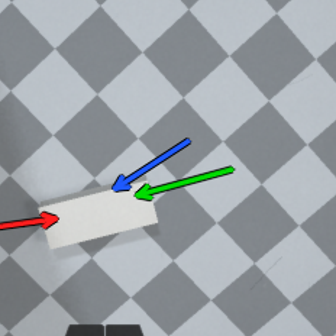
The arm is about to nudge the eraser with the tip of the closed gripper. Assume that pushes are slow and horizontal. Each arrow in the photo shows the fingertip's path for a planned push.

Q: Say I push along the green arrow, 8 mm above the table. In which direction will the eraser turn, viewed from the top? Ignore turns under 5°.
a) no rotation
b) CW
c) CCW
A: a
